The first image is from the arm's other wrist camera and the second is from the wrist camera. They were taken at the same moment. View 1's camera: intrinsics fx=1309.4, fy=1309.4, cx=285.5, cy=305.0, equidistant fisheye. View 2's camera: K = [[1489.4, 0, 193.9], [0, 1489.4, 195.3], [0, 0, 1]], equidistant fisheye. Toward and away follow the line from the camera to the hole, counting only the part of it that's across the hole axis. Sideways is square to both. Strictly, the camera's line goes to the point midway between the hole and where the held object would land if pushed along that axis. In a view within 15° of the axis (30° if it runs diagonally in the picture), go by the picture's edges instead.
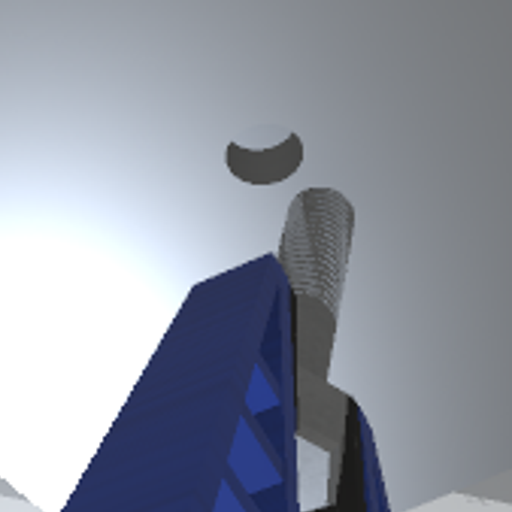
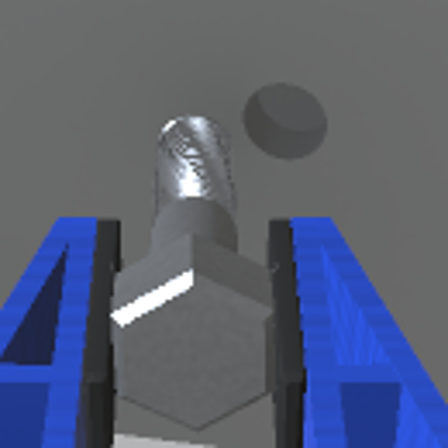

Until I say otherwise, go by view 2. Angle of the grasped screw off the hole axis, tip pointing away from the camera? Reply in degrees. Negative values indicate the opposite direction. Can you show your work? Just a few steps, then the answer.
If it were straight, the grasped screw would be seen about 33° from end-on
It's seen about 21° from end-on
Its tail end leans 33 - 21 = 12° toward the camera, so its tip points away from the camera
So: +12
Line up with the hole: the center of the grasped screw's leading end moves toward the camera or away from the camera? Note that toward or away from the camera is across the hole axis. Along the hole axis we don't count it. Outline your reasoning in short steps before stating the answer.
View 2: tip at (194, 148), hole at (285, 121)
View 1: tip at (321, 214), hole at (264, 155)
Let g be the gap along the axis, d the offset away from view 2's camera, and s the offset to the right in view 2
s ≈ -7.2 mm
In view 2 it looks 6.4 mm out along the axis: 0.5 g + 0.86 d + 0.04 s = 6.4
In view 1 it looks 7.8 mm out along the axis: 0.63 g + 0.04 d - 0.77 s = 7.8
Solving: g = 3.2 mm, d = 5.9 mm
So: Toward
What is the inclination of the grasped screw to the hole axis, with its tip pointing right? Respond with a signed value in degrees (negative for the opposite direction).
-11
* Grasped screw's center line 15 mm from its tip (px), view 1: (306, 288)
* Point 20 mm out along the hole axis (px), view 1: (282, 277)
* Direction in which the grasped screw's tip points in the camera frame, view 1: [0.13, -0.57, 0.81]
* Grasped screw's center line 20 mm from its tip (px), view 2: (194, 229)
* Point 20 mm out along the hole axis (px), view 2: (240, 221)
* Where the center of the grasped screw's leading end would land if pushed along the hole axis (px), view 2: (202, 134)
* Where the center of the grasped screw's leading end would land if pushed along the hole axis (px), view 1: (318, 196)
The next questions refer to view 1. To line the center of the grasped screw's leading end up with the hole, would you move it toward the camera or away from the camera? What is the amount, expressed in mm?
7.6 mm toward
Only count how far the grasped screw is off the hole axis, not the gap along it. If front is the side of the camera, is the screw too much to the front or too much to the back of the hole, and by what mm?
Too much to the back, 7.6 mm.
